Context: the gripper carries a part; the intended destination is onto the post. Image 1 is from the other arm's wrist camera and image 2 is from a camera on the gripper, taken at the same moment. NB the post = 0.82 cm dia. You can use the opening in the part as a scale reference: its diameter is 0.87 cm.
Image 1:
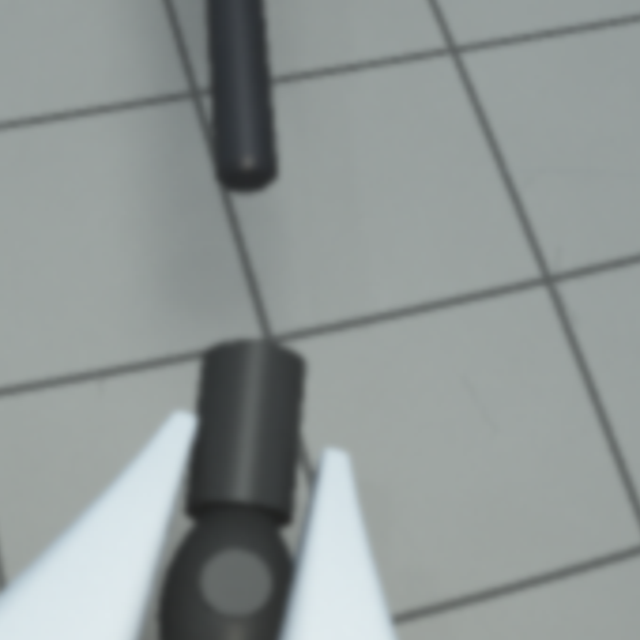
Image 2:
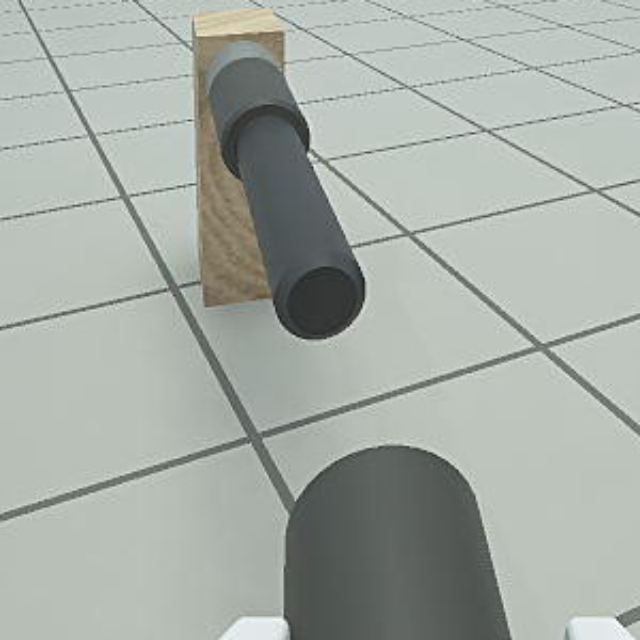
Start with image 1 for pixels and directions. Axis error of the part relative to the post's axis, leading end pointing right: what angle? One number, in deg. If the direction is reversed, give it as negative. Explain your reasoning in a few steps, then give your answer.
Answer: Leading end at (254, 359)
30 mm back along its center line: (229, 601)
If it were straight, that would be at (269, 599)
The difference has a component of 39.9 px left
At about 8.97 px/mm, that's 39.9 / 8.97 = 4.4 mm
Its back end leans asin(4.4 / 30) = 8° that way, so its leading end points right
Final answer: 8
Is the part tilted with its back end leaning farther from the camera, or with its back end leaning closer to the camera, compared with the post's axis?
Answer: Farther
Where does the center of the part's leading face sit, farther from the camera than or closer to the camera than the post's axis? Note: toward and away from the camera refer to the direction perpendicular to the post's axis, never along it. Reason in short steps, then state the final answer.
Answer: Image 1: leading end at (254, 359), post at (247, 181)
Image 2: leading end at (383, 531), post at (322, 300)
Let g be the gap along the axis, d the offset away from image 1's camera, and s the offset to the right in image 1
s ≈ -0.6 mm
In image 1 it looks 21.5 mm out along the axis: 0.85 g + 0.52 d = 21.5
In image 2 it looks 14.5 mm out along the axis: 0.48 g + 0.86 d + 0.16 s = 14.5
Solving: g = 22.6 mm, d = 4.3 mm
Final answer: Farther
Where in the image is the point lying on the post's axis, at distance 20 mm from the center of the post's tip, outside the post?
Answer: (256, 324)
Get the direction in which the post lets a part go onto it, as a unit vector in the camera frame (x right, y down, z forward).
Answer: [-0.04, -0.80, 0.60]
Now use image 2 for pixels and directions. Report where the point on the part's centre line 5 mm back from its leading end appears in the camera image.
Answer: (391, 596)
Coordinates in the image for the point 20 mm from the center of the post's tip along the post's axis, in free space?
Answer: (374, 444)
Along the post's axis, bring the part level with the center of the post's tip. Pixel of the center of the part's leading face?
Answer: (323, 347)
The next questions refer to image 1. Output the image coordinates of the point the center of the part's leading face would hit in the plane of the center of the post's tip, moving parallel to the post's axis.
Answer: (243, 198)
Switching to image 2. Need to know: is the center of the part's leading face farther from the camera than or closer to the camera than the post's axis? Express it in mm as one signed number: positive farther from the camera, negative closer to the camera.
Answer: 4.0
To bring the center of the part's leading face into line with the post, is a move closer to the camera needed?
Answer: Yes
